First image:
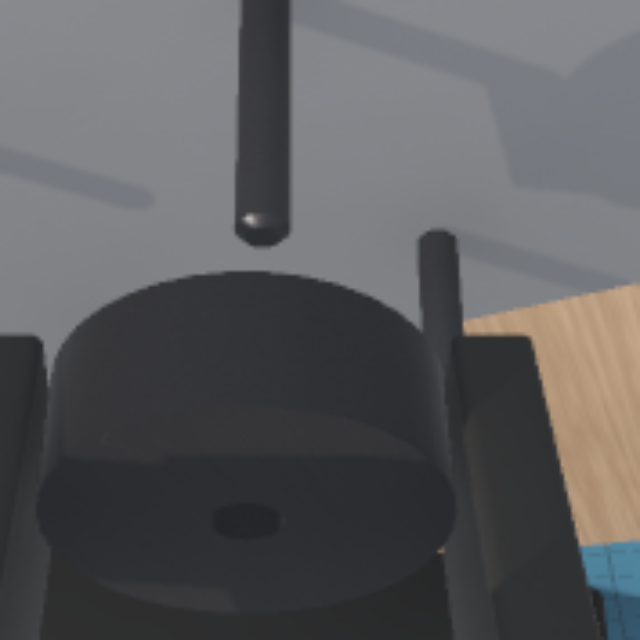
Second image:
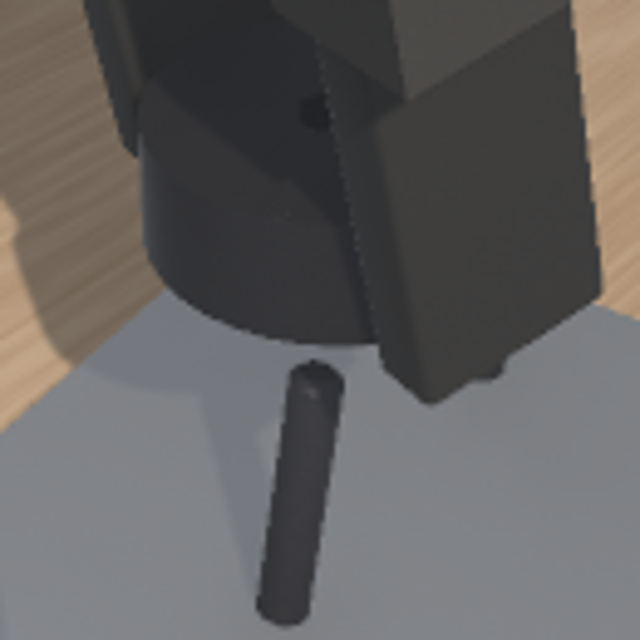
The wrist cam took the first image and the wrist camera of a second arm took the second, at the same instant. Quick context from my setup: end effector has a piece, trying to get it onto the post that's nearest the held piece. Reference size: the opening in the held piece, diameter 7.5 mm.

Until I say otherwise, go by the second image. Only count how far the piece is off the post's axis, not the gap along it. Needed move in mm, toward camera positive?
-2.9 mm
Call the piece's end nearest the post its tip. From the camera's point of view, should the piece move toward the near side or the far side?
Toward the far side.
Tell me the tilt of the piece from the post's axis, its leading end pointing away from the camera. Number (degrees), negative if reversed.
+4.4
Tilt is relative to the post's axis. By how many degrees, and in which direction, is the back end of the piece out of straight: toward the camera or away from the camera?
4.4°, toward the camera
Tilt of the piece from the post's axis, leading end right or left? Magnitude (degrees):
right, 6.4°
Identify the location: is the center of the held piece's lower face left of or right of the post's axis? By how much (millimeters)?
left, 1.1 mm
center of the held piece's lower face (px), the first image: (246, 392)
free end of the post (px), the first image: (262, 238)
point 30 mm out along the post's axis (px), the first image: (258, 478)
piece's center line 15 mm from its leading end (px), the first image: (246, 516)
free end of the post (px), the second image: (318, 371)
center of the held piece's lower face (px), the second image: (328, 229)
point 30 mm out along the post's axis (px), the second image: (351, 151)
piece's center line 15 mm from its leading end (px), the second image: (329, 116)
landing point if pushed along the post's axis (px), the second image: (306, 384)
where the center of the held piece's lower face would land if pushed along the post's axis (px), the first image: (250, 224)
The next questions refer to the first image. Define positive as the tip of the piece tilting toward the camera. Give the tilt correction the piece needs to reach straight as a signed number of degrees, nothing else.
7.7
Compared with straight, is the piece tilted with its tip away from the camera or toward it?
It's tilted with its tip away from the camera.
